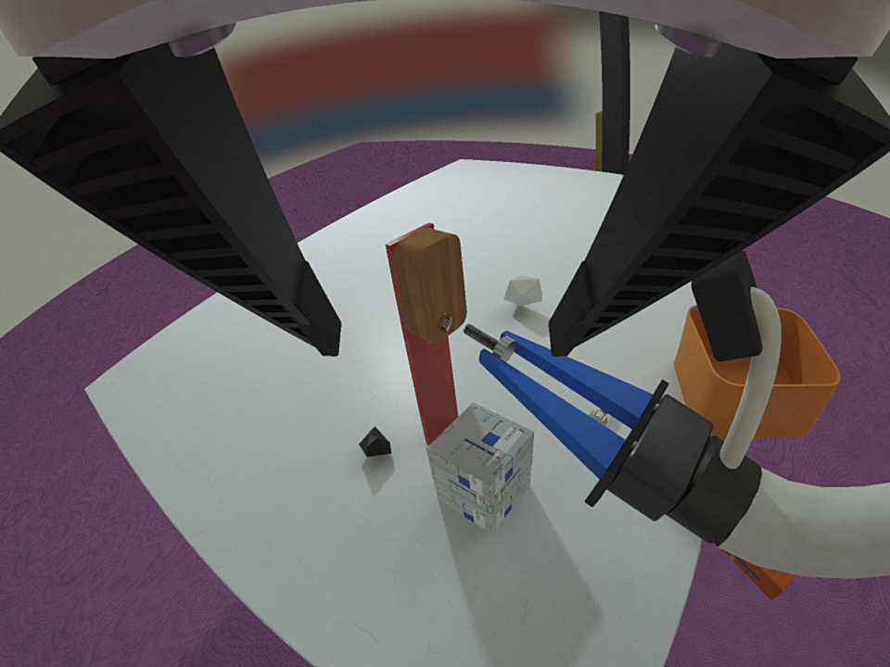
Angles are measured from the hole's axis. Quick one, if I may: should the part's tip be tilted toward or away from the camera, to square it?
Away

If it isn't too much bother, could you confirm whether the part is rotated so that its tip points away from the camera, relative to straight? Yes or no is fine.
No

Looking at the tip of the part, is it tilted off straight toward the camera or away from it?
Toward

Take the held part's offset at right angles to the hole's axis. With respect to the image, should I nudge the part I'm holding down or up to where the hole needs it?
down

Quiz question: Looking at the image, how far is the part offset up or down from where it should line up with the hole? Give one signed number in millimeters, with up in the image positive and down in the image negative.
+2.6 mm

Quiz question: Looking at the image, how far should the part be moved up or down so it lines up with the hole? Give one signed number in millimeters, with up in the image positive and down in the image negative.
-2.6 mm

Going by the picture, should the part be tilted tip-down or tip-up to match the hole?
tip-down

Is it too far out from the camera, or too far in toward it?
Too far out from the camera, 2.9 mm.
